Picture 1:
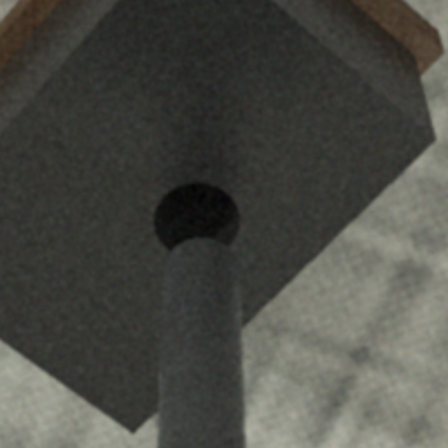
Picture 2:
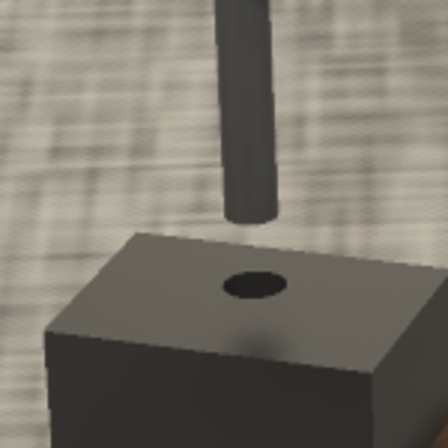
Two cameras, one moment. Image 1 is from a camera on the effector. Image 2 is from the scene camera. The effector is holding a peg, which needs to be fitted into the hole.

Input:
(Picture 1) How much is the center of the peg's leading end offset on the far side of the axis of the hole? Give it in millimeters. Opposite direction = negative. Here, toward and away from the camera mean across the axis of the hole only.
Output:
0.1

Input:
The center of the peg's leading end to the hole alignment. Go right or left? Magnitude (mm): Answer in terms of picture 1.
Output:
left, 0.4 mm

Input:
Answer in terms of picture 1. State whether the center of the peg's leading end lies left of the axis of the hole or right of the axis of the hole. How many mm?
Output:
right, 0.4 mm

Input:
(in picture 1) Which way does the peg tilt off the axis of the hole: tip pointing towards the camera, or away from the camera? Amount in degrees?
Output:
0°
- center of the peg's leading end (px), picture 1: (201, 272)
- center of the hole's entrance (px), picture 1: (196, 221)
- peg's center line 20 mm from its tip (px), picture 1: (201, 416)
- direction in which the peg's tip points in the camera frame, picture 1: [0.00, -0.54, 0.84]
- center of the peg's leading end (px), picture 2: (251, 214)
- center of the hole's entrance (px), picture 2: (254, 284)
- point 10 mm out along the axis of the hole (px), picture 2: (250, 200)
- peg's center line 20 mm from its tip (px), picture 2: (243, 39)
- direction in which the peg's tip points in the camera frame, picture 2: [0.07, 0.86, 0.51]
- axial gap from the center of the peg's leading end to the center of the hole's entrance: 8.2 mm
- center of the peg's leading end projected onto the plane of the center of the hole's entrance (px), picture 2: (254, 283)
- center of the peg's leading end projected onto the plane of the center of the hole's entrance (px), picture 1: (201, 223)

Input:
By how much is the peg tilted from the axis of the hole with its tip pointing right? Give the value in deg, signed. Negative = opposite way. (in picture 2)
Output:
0
